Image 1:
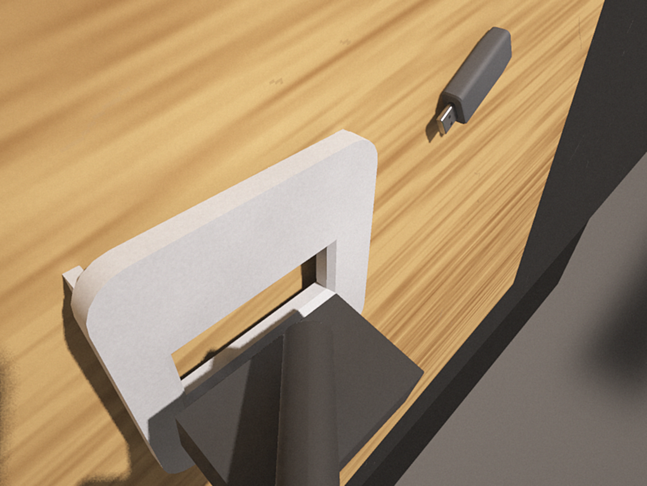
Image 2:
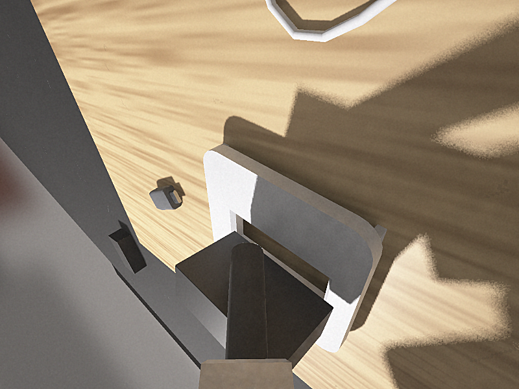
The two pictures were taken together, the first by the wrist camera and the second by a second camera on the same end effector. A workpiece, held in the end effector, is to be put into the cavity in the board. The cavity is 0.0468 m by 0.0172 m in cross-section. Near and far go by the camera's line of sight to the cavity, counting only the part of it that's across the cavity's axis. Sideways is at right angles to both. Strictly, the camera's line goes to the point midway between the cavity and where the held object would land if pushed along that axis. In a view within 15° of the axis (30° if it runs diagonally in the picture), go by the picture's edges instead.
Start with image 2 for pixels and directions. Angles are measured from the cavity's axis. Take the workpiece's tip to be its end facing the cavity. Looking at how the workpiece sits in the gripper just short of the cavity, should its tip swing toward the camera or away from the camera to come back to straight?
Its tip should swing 9° toward the camera.
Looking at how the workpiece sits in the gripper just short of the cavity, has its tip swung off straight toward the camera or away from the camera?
Its tip has swung 9° away from the camera.
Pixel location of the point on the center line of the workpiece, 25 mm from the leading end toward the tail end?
(224, 321)
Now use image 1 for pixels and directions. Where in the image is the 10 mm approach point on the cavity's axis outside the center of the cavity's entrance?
(292, 343)
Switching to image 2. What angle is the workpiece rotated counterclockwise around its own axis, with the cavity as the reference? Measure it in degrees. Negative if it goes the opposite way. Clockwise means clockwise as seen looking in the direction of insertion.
-2
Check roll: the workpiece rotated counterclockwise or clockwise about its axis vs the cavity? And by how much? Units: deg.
Clockwise, 2°
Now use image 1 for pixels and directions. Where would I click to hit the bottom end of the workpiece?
(263, 363)
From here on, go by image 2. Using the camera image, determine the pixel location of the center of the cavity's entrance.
(273, 257)
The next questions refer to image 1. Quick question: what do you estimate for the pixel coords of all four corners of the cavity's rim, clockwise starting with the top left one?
(174, 357), (331, 247), (331, 292), (190, 400)
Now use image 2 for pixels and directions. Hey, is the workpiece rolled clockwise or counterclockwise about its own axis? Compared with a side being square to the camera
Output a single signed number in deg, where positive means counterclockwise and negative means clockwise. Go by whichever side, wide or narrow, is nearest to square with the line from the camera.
23
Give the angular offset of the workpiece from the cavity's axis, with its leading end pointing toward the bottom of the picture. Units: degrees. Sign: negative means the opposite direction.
4
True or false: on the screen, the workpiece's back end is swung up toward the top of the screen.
True
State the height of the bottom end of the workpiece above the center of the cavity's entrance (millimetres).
8.3 mm
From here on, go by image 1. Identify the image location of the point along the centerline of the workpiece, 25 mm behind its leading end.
(341, 447)
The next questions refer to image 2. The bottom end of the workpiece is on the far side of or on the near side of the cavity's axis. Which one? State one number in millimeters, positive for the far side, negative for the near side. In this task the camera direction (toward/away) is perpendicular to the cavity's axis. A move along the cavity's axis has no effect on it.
-4.8
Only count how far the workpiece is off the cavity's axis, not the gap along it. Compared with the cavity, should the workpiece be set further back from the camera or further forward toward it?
Further back
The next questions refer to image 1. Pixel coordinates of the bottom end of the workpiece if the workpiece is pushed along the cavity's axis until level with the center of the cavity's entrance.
(241, 342)
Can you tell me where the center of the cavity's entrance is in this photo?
(265, 319)
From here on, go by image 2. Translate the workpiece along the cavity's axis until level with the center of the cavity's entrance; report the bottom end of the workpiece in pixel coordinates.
(289, 265)
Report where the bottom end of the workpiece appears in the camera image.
(275, 279)
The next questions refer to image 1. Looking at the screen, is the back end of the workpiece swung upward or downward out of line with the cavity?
downward
